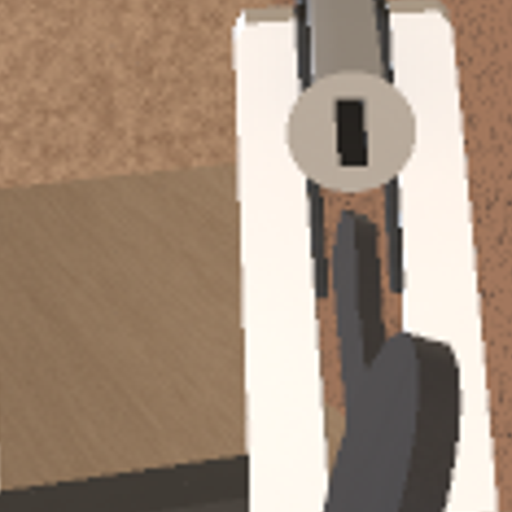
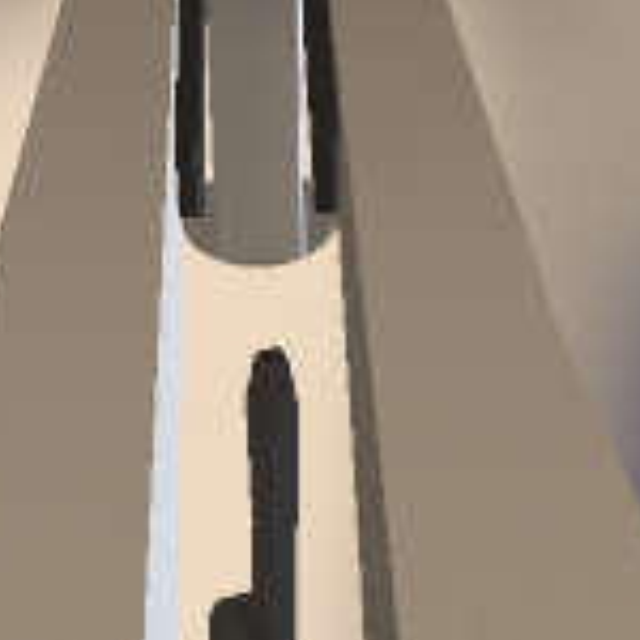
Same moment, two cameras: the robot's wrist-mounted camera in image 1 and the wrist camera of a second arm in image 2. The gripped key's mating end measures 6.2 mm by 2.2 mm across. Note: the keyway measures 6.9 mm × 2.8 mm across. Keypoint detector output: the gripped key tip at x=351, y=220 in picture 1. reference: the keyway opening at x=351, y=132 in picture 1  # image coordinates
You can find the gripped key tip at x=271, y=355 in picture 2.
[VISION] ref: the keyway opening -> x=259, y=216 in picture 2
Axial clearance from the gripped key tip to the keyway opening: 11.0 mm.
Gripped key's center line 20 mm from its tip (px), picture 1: x=364, y=330
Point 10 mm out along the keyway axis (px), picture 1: x=355, y=172
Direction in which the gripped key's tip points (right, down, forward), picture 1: [-0.03, -0.60, 0.80]
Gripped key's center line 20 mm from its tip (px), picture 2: x=271, y=535
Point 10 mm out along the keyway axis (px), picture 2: x=262, y=311
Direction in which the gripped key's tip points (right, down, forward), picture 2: [-0.02, -0.89, -0.46]
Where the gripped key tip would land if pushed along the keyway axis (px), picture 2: x=268, y=250
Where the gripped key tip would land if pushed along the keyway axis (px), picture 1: x=347, y=174
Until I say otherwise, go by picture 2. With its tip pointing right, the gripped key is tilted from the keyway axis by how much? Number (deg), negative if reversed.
1
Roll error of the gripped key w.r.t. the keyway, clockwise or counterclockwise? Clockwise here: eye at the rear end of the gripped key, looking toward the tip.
Clockwise
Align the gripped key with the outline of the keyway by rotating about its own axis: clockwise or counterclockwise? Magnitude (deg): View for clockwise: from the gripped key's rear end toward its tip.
22° counterclockwise
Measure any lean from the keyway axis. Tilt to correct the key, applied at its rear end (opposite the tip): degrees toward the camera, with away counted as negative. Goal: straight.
-4°
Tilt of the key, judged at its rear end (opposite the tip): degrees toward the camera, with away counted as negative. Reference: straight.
4°
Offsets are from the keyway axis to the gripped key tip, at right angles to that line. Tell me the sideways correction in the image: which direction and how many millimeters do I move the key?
Left, 0.6 mm
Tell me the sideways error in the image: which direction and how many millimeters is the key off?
Right, 0.6 mm
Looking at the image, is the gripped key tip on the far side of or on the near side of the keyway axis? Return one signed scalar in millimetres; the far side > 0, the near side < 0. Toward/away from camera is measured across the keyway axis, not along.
-4.2
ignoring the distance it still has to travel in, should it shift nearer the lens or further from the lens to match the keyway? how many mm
further from the lens, 4.2 mm
